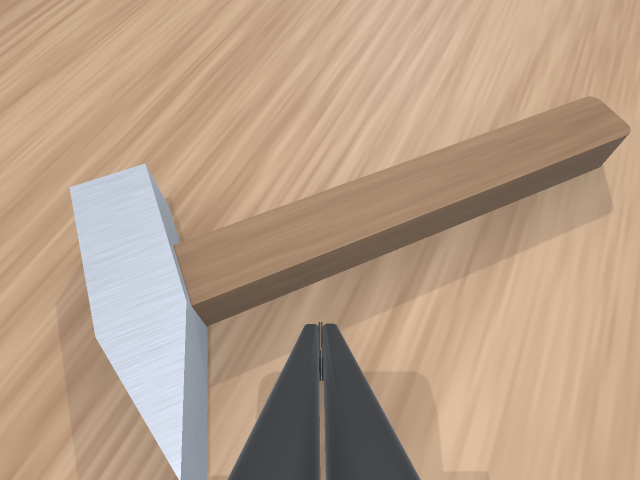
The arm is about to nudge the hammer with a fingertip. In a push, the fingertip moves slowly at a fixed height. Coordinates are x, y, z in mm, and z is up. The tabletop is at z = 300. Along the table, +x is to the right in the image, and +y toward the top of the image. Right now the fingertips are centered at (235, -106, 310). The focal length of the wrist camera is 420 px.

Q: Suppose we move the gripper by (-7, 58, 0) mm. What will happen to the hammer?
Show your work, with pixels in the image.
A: The push goes from (320, 333) to (304, 205).
In the image, it goes mostly up.
The center of mass is at (178, 278). Projected to the push's height, it's at (182, 283).
The push's line passes right of the center of mass.
Pushing up, right of the center of mass, turns it counterclockwise.
Answer: It slides, and turns counterclockwise by about 30° (seen from above).

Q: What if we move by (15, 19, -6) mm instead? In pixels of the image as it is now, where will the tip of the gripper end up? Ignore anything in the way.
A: (357, 292)
